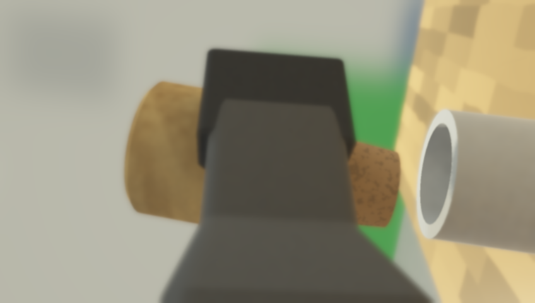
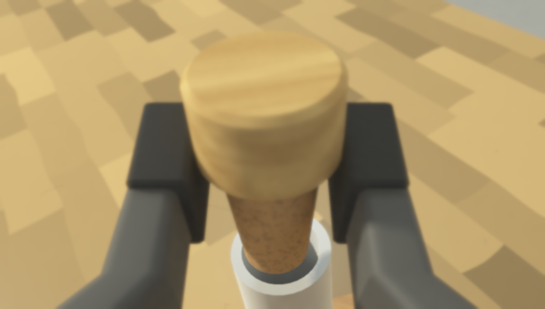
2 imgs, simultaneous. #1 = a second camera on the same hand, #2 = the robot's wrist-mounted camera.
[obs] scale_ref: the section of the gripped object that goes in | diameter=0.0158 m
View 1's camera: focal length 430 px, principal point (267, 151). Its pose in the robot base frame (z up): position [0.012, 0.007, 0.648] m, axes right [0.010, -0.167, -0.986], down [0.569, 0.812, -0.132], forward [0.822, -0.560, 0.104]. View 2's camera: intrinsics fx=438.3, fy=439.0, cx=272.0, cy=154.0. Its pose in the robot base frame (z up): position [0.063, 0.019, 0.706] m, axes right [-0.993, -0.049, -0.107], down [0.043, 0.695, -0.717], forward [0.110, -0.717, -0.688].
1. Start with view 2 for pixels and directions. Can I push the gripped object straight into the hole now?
No. Swing the gripped object's tail end 3° left, pivoting on its tip. Shift the gripped object 0.8 mm right and 4.1 mm to the far side. Then guide it straight in.
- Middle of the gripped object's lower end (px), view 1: (389, 189)
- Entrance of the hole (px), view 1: (434, 173)
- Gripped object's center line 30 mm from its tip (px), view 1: (207, 156)
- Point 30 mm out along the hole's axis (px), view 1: (254, 149)
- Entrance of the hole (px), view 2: (280, 248)
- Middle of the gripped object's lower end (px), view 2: (276, 245)
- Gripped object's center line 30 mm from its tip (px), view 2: (267, 126)
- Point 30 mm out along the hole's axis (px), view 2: (263, 144)
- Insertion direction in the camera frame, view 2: [0.11, 0.72, 0.69]
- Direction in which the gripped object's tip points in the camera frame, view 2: [0.05, 0.73, 0.69]
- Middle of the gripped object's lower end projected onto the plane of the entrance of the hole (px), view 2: (279, 266)
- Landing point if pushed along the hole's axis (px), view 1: (435, 195)
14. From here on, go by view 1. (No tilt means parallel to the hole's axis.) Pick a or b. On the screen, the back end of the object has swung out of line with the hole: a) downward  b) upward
b
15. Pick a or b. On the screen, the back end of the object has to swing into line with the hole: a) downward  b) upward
a
